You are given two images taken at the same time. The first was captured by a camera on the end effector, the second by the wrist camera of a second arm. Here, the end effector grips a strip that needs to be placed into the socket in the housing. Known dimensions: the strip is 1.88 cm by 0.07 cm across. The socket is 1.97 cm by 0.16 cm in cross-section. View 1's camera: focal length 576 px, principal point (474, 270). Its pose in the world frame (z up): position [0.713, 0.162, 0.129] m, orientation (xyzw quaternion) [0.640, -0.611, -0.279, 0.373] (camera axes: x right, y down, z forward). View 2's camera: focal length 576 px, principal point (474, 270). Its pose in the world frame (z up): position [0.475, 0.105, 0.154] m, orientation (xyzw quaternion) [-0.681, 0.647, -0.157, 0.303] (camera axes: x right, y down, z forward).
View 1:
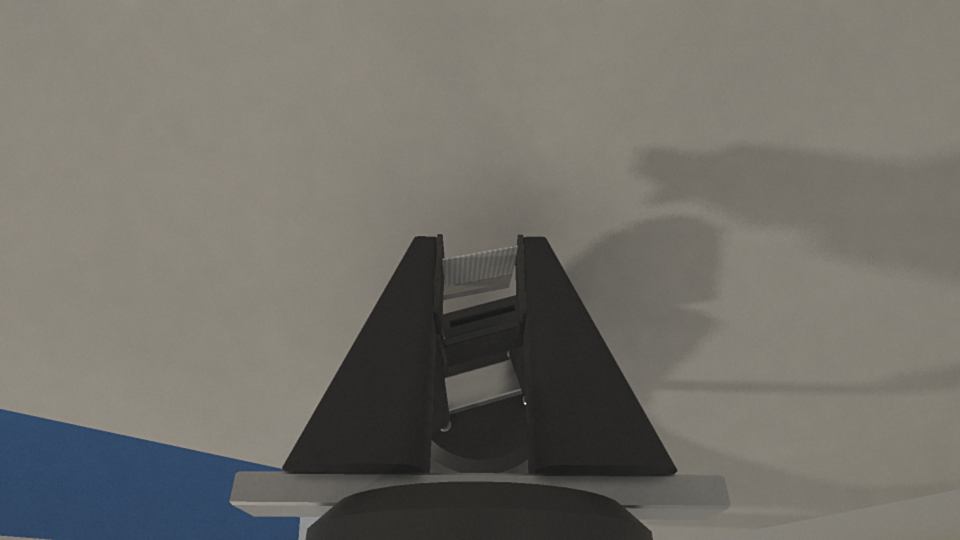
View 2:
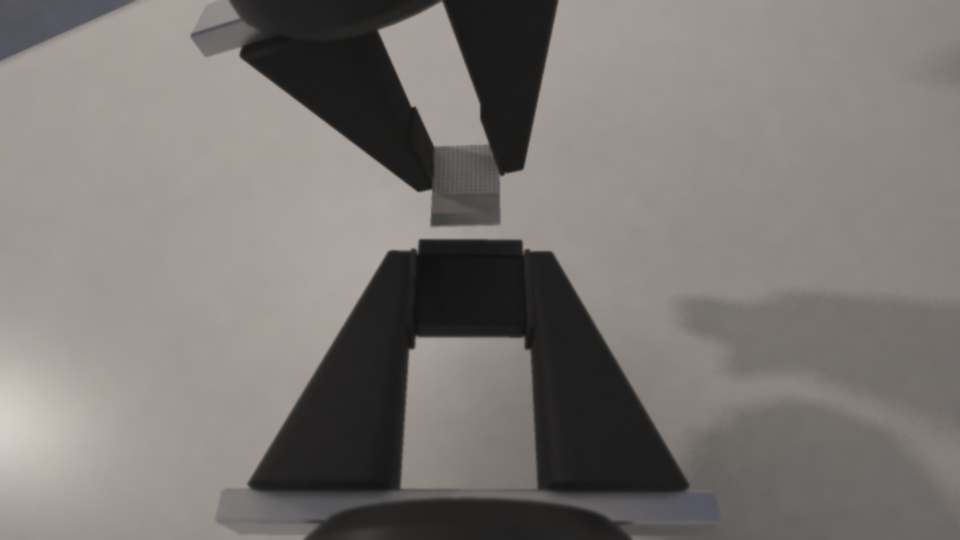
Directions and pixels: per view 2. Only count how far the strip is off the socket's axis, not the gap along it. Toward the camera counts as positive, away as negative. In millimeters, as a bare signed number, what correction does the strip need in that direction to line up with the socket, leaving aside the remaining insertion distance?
3.1
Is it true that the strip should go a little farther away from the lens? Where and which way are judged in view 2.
No
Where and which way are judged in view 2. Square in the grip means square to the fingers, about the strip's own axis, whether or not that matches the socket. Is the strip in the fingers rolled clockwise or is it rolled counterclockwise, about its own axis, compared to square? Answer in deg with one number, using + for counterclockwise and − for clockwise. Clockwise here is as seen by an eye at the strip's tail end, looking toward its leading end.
13
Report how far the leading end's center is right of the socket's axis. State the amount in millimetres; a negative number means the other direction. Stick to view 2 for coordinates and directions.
-1.4
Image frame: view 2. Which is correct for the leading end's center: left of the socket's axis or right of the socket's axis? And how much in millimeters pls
Left, 1.4 mm
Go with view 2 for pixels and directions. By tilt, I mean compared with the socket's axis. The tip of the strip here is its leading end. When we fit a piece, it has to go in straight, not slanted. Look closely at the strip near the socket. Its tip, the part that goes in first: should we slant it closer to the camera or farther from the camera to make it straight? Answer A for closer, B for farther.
A
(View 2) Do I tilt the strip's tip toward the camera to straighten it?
Yes.
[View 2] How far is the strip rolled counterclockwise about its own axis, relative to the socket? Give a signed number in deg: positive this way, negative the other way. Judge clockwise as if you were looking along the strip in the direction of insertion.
-4
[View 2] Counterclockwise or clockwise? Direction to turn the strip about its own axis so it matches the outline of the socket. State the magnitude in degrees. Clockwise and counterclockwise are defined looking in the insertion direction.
Counterclockwise, 4 degrees
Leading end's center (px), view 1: (476, 292)
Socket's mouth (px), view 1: (483, 315)
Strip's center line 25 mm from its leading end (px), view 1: (480, 255)
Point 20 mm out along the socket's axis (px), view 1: (484, 282)
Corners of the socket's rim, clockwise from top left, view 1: (450, 321), (514, 304), (516, 309), (451, 326)
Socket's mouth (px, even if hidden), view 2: (470, 247)
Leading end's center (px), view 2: (465, 225)
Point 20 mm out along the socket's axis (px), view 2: (470, 188)
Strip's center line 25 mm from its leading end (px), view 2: (466, 151)
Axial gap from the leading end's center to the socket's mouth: 9.4 mm
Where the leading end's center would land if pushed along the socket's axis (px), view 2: (465, 254)
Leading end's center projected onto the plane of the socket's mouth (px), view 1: (475, 307)
